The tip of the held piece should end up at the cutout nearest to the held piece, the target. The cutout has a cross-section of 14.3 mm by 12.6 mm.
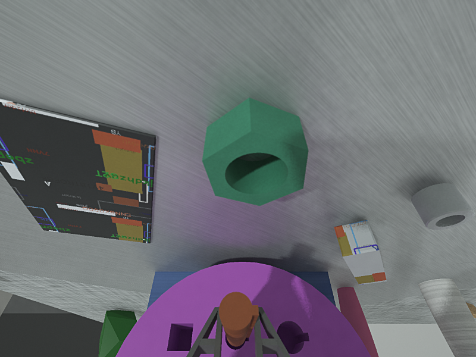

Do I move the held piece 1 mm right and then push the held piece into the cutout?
Not yet. That move goes the wrong way. Move the held piece 1 mm left. Then push it straight in.
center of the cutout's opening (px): (235, 336)
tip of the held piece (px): (236, 334)
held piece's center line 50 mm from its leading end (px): (236, 320)
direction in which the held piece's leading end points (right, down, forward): [-0.01, 0.63, 0.78]
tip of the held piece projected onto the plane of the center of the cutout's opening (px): (236, 336)
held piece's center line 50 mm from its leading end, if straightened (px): (235, 321)
